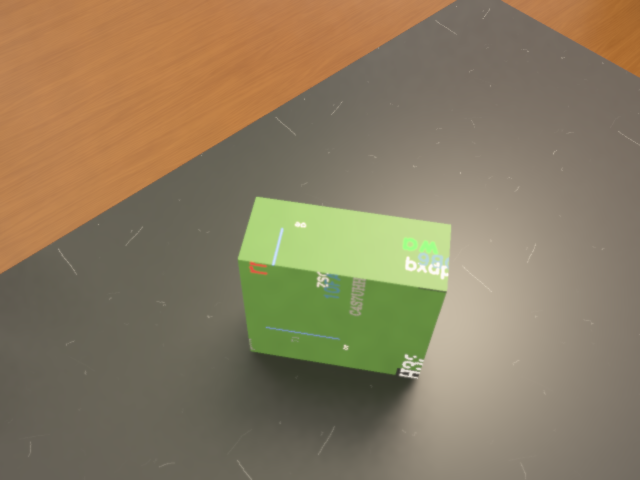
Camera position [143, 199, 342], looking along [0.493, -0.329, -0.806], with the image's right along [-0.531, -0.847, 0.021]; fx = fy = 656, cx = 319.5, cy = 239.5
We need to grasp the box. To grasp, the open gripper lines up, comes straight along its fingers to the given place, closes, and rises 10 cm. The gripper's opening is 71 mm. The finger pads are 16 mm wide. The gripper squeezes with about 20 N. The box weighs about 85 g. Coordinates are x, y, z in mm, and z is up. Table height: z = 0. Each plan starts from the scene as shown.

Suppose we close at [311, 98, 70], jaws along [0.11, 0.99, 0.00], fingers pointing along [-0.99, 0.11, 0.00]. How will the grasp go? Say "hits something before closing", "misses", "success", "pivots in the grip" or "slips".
slips

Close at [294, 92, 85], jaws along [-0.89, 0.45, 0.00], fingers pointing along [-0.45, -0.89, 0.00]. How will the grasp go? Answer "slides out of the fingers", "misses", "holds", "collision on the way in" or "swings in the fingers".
holds

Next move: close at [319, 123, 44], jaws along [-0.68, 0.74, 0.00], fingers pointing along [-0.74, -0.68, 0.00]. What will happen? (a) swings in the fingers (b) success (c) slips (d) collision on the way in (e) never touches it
c

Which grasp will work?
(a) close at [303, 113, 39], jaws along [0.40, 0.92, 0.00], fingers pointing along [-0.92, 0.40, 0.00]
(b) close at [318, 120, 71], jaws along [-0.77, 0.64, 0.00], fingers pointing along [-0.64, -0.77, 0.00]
(b)

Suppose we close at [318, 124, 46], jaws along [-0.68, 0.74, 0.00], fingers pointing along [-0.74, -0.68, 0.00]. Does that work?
No
